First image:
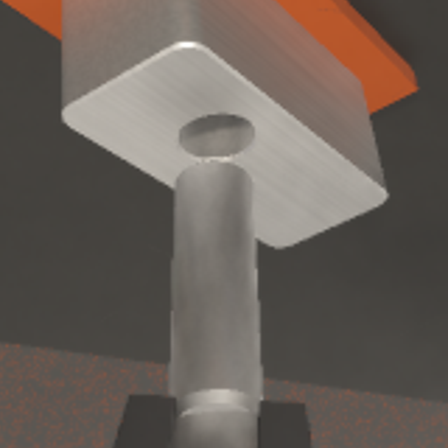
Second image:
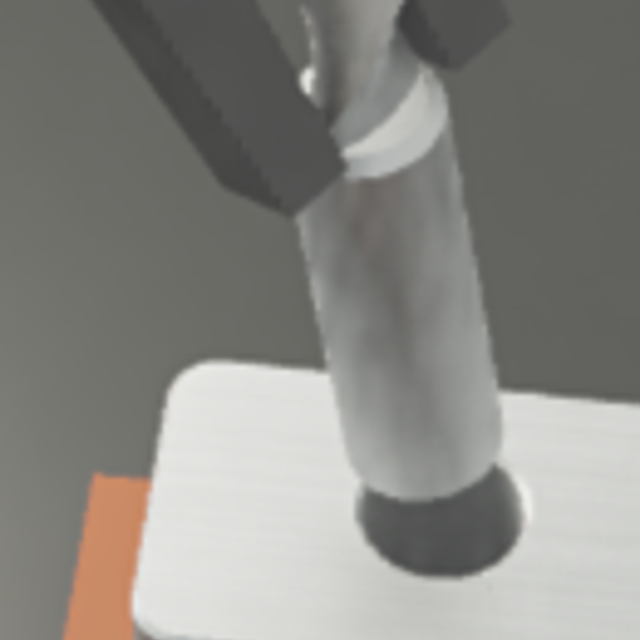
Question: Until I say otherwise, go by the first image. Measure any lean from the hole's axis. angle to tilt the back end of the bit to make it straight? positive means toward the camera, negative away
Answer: -7°
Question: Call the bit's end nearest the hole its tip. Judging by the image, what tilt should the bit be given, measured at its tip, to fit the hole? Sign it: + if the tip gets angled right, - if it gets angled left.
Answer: -4°
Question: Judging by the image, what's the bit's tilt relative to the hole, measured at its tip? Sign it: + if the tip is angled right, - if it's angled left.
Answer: 4°
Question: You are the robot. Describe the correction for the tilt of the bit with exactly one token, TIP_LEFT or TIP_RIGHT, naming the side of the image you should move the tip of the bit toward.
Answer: TIP_LEFT
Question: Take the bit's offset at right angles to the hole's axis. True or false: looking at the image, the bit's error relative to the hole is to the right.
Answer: False
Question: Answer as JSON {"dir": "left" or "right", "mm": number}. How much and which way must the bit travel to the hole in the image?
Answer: {"dir": "right", "mm": 1}
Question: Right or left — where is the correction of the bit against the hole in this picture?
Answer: Right
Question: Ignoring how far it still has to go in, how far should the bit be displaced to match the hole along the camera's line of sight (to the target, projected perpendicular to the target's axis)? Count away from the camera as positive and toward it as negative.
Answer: +1 mm
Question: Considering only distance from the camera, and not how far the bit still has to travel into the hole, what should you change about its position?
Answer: Move it farther from the camera
